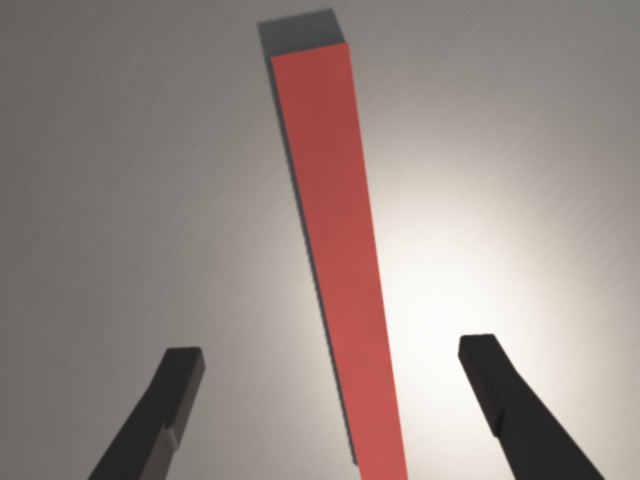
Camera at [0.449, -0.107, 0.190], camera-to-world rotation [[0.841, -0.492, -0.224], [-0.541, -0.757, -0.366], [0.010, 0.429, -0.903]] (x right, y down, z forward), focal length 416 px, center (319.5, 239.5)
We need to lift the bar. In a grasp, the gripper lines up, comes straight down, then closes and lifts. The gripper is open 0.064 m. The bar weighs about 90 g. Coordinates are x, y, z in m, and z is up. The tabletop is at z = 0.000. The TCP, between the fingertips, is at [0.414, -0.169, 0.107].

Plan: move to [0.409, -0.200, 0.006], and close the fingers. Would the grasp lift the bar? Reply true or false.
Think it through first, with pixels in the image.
Open fingertips: [285, 264] and [413, 258]
Their height above the table: 0.006 m
Way in: clear.
The fingers overlap it by 0.006 m from their tips.
Width at the pads: 0.030 m
Once gripped, the pads press on it about 5° from head-on.
Weight: about 90 g
Center of mass: [356, 316], 0.033 m horizontally from the middle of where it's gripped
The pads can hold that.
Answer: true

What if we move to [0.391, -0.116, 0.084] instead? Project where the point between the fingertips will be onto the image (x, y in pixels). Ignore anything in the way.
[150, 200]

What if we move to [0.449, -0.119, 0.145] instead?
[373, 149]
